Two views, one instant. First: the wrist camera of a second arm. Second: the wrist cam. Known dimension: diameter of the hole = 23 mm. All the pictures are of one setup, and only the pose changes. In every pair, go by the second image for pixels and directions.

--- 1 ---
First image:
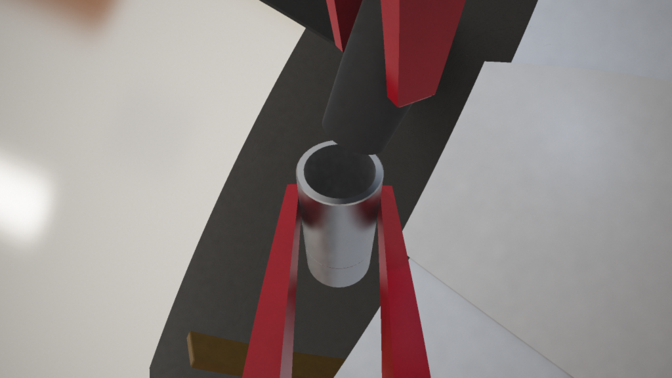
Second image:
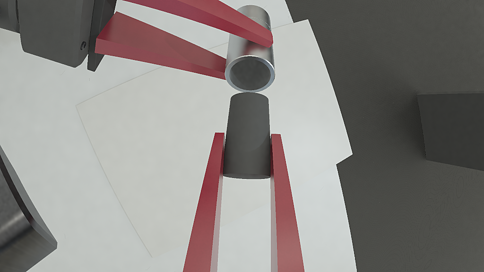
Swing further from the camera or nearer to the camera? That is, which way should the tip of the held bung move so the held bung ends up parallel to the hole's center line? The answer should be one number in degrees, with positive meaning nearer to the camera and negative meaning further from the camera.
-21

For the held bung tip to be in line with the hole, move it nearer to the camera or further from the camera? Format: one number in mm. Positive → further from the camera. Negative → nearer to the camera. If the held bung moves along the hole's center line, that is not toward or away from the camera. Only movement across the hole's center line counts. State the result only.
-4.8

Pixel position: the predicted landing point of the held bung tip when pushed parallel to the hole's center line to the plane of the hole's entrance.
(249, 81)

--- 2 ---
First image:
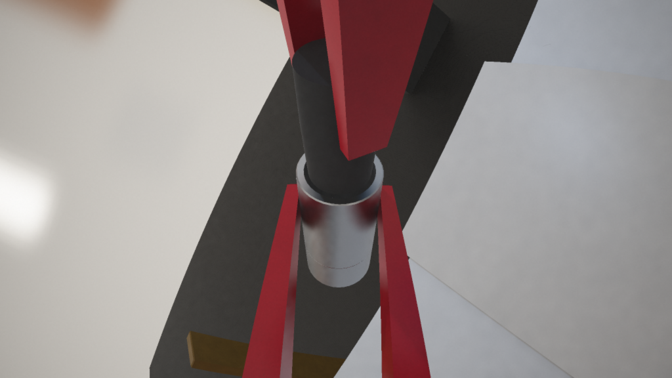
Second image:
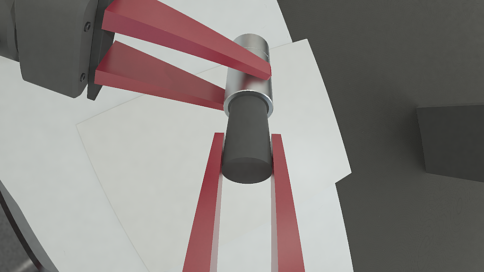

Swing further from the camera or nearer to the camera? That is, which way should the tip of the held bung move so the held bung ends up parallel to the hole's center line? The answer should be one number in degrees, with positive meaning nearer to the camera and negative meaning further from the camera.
0

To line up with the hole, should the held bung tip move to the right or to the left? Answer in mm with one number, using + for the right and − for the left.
0.0

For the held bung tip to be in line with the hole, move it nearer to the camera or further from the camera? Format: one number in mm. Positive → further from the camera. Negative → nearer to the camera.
0.0

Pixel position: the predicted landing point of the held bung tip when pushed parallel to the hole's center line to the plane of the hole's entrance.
(248, 108)

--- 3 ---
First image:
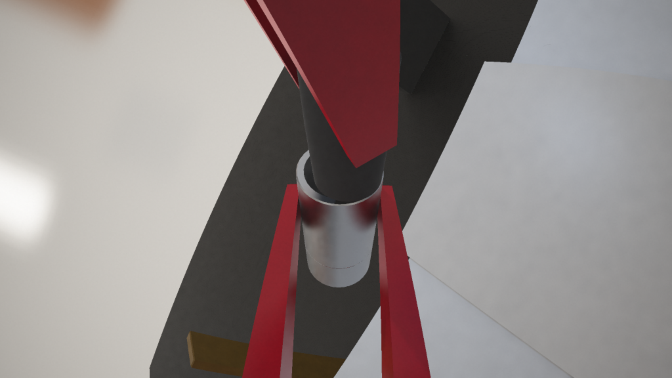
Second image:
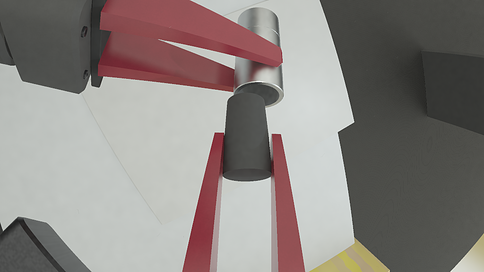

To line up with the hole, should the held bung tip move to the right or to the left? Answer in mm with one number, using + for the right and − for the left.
6.8

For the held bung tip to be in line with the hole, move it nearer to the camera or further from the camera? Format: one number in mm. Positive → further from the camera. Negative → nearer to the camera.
1.0

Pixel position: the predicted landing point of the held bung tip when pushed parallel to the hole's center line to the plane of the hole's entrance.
(246, 95)
